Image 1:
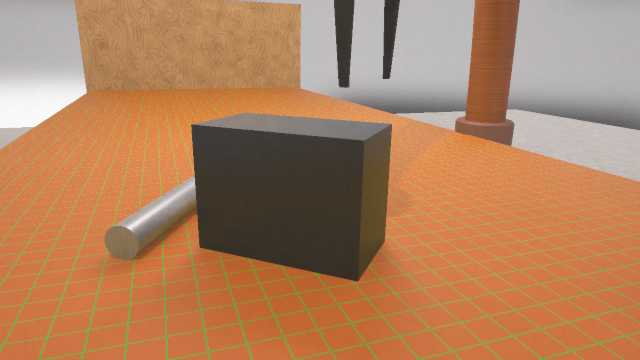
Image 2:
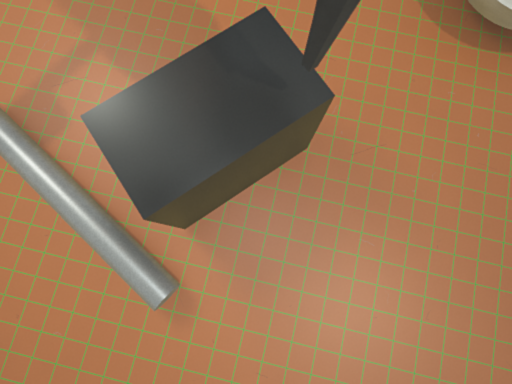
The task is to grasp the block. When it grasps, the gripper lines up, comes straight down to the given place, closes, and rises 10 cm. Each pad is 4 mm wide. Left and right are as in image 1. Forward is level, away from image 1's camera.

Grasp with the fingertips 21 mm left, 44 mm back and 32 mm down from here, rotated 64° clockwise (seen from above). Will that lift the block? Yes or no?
No
